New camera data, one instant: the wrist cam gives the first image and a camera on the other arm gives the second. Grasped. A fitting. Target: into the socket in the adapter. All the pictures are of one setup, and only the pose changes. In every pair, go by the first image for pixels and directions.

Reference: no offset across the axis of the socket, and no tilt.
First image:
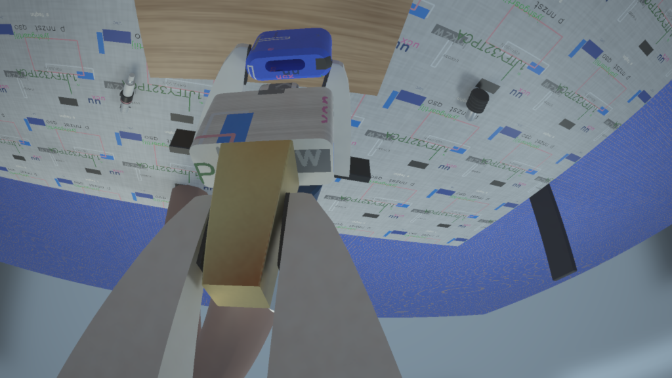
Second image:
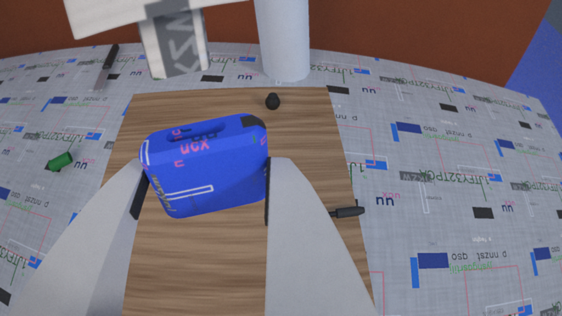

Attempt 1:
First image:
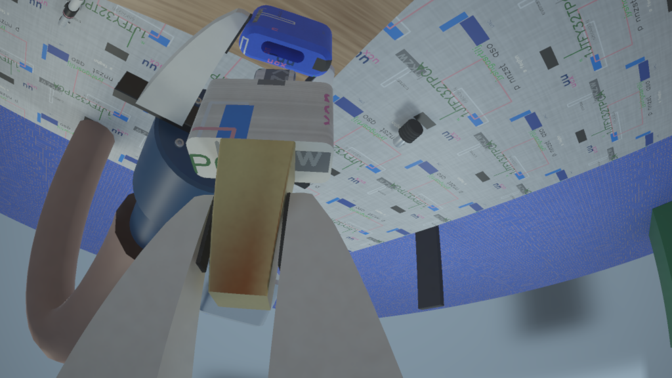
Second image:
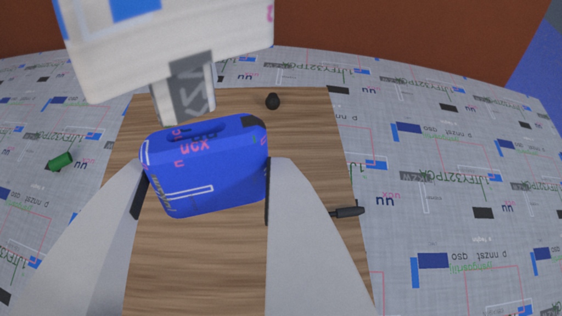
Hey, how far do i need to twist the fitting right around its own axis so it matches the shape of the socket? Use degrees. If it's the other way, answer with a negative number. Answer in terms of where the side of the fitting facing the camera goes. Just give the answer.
17

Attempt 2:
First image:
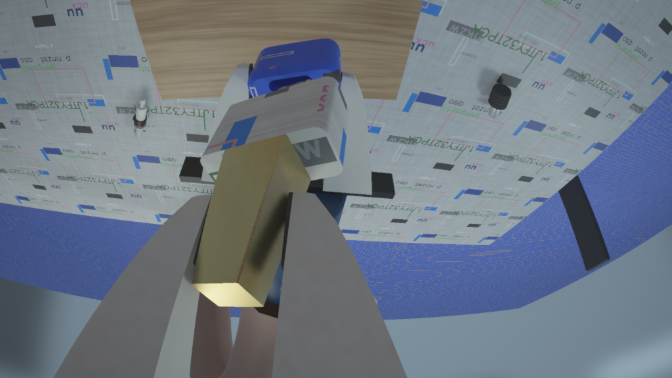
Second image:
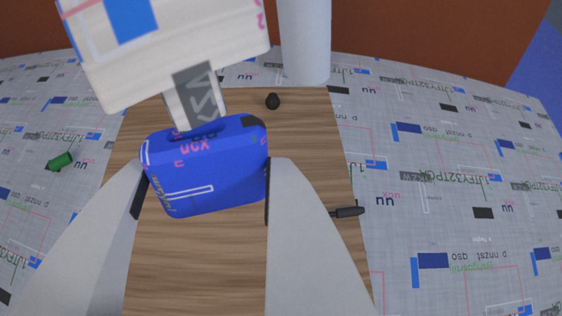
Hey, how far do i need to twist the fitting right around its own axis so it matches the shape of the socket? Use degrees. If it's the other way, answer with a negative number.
11
